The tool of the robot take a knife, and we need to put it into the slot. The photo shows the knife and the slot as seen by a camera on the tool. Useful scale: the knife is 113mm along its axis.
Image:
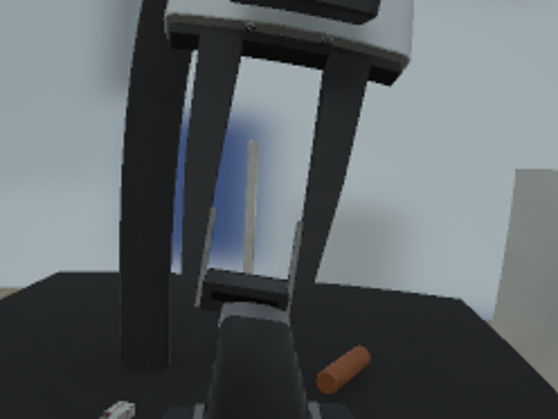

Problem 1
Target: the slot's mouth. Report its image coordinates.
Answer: [244, 301]
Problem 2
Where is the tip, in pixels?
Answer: [254, 304]
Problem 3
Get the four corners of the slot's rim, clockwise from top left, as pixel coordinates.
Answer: [211, 292], [277, 303], [276, 310], [210, 300]
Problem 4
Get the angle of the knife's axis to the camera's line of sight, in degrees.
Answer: 16°
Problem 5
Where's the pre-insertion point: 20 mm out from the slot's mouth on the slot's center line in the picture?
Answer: [243, 316]
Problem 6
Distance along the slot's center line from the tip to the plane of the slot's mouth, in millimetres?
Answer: Hard to tell at this size: about 0 to 21 mm. A closer look would settle it.
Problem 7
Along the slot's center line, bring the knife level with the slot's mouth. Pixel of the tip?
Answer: [254, 302]
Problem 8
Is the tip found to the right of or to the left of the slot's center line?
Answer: Right
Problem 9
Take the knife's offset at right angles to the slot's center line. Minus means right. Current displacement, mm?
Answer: -4.2 mm
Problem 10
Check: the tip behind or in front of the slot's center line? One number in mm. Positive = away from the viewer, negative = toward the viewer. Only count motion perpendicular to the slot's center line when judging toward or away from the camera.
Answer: 0.3
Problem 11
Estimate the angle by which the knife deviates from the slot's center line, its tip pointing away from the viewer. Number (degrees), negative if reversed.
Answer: 0
